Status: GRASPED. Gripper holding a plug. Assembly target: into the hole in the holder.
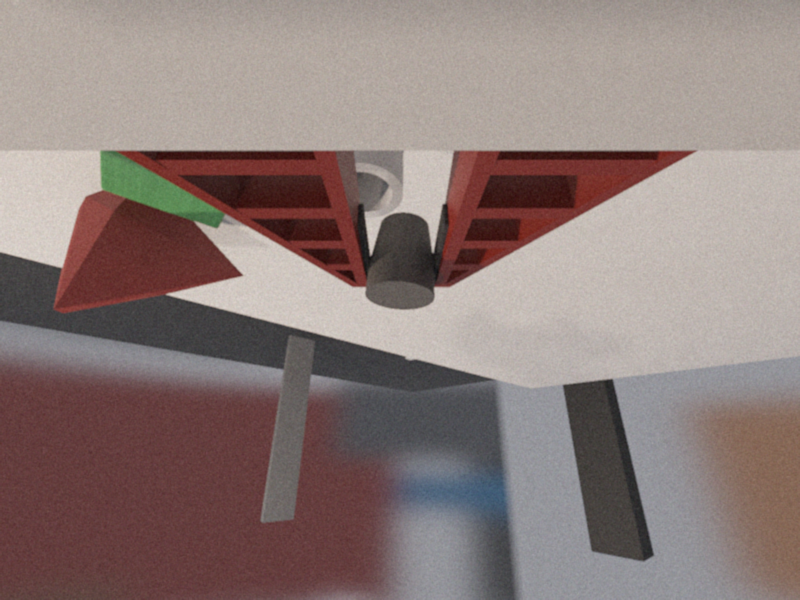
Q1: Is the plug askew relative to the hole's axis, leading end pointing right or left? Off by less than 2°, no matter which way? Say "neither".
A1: right
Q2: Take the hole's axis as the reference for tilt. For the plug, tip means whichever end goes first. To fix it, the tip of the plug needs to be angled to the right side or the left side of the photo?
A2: It needs to be angled to the left side.
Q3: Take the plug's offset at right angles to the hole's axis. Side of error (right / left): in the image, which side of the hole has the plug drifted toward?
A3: Right
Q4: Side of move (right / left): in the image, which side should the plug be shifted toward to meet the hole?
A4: Left
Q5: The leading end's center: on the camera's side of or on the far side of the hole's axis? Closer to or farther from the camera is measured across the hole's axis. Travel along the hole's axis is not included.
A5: camera's side
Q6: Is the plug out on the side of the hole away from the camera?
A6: No
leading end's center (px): (404, 227)
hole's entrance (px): (363, 193)
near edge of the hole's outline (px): (362, 172)
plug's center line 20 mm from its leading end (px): (400, 288)
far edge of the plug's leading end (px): (402, 240)
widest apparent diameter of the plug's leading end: 48 px
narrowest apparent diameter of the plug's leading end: 28 px
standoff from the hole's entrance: 14.3 mm
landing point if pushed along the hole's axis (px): (405, 189)
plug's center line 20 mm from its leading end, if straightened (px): (403, 288)
